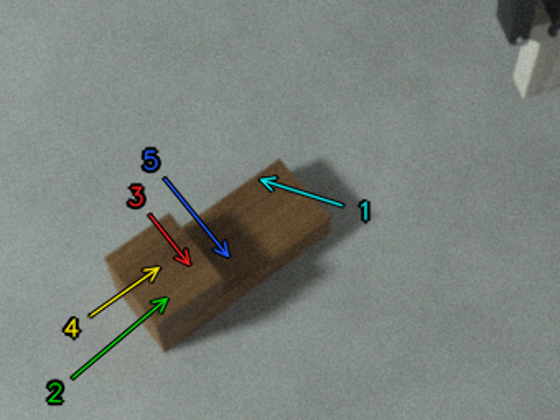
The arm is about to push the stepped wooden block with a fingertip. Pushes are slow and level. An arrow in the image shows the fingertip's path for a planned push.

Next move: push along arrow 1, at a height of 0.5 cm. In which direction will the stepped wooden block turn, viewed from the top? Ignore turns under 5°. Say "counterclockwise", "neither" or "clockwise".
counterclockwise
